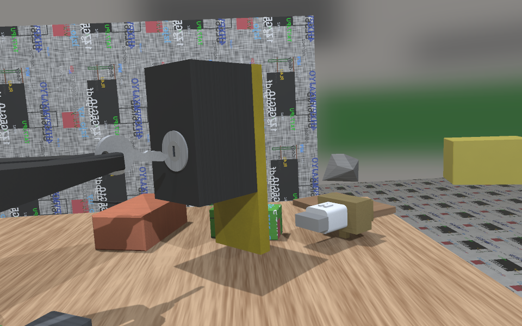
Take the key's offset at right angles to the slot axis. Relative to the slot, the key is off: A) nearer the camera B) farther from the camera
A
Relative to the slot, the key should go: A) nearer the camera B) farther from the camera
B
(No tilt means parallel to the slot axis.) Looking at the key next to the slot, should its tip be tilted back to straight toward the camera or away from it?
Its tip should be tilted back toward the camera.
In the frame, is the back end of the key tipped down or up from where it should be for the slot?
up
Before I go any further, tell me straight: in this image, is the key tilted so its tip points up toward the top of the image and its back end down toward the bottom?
No
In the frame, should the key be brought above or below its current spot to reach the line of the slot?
Above
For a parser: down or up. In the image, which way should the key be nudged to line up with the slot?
up
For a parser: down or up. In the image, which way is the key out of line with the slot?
down
